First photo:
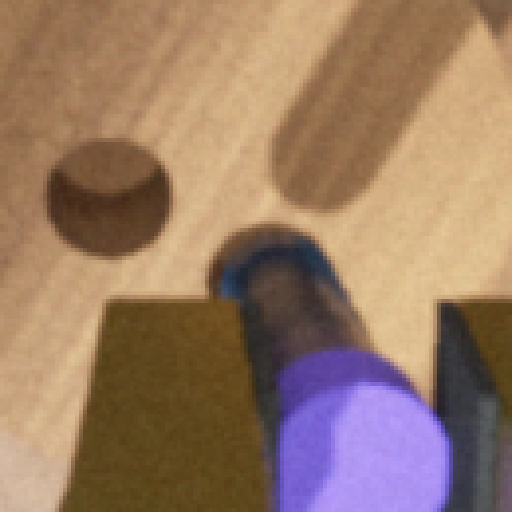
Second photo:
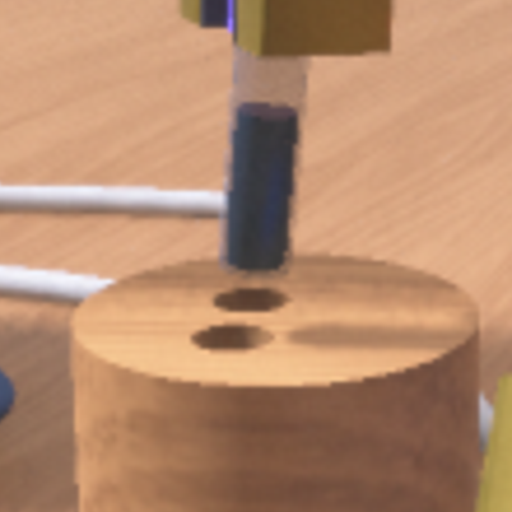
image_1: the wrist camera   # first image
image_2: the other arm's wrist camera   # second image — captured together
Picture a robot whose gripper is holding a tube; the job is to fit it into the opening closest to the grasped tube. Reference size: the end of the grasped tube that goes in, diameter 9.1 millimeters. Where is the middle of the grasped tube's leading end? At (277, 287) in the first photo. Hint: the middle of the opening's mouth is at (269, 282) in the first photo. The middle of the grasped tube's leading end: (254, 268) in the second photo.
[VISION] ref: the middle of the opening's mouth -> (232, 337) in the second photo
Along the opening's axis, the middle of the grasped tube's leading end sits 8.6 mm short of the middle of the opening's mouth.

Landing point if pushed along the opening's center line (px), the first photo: (268, 246)
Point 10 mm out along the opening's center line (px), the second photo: (230, 261)
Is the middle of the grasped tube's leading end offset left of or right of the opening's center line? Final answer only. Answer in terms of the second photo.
Right
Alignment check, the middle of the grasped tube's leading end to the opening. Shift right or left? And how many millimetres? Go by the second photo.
Left, 2.9 mm
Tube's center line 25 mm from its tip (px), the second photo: (270, 73)
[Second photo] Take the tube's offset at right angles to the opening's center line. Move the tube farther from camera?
No
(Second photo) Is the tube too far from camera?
Yes
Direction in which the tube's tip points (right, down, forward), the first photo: [-0.05, -0.21, 0.98]
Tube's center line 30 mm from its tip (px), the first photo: (341, 431)
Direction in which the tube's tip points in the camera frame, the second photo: [-0.11, 0.96, 0.26]
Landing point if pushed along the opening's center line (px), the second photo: (255, 333)
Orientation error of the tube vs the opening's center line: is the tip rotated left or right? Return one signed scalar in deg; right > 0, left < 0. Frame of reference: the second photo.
-5
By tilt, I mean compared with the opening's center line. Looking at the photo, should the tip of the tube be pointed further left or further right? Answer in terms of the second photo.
It should be pointed further right.
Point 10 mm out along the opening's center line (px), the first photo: (280, 332)
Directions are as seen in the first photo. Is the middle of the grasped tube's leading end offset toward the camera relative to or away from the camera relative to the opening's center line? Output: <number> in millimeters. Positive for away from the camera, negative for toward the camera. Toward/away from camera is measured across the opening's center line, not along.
-3.0
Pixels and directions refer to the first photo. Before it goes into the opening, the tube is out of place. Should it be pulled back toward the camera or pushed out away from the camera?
Pushed out
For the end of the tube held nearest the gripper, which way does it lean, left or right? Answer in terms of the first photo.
right
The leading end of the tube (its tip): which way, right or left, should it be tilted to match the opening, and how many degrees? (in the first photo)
Right, 4°
